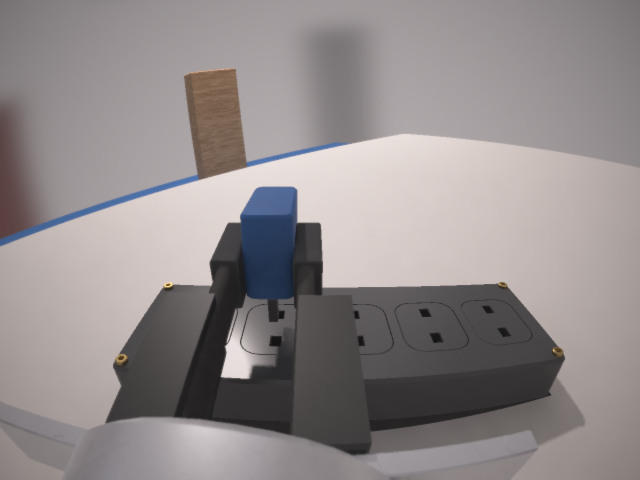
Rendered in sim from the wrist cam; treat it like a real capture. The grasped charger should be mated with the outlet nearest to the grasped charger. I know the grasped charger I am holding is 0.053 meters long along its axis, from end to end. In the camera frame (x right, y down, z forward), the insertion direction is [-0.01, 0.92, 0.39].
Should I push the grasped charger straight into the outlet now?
Yes. It's lined up and straight, so push it straight in.
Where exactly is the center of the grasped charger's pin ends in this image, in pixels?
(276, 305)
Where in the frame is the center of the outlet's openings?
(277, 327)
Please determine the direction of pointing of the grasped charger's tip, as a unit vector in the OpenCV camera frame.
[-0.01, 0.92, 0.39]
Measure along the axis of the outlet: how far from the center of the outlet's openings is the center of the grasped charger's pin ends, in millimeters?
13.3 mm
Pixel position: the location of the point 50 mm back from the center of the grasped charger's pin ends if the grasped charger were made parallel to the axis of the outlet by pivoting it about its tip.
(271, 205)
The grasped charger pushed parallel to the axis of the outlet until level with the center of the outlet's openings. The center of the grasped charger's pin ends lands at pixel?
(277, 327)
